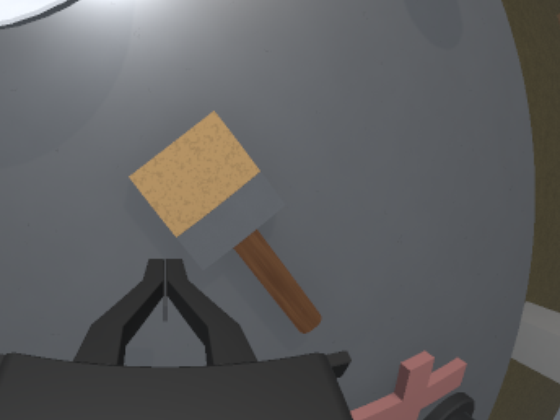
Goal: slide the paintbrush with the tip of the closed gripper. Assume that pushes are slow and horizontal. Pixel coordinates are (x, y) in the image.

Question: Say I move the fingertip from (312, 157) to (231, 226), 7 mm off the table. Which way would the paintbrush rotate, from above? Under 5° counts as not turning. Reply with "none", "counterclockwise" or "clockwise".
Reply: none
